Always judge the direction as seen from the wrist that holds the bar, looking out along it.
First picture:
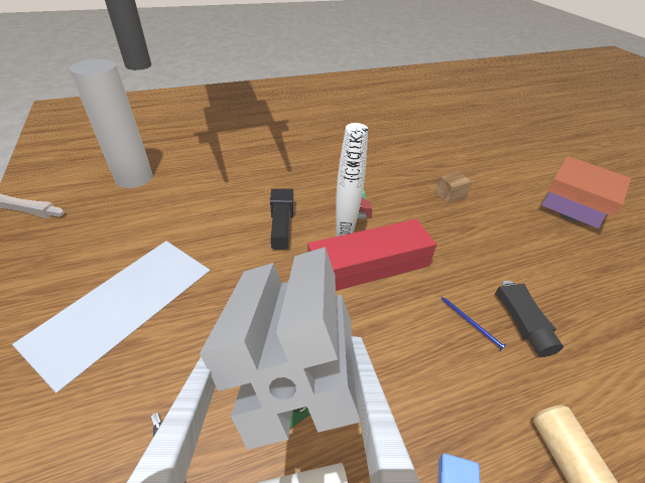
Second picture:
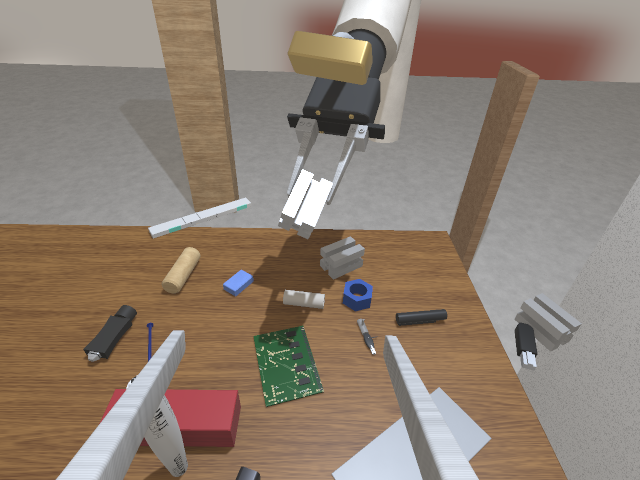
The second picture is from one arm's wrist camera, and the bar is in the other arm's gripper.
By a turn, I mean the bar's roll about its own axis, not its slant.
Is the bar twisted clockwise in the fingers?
No
